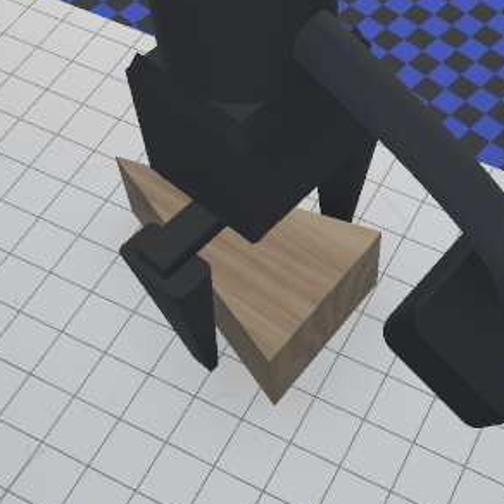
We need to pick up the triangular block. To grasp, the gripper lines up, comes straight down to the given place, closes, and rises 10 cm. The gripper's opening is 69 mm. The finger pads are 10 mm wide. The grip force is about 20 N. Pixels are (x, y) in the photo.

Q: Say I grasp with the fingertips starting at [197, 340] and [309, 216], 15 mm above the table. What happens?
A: It's held firmly, and lifts cleanly.
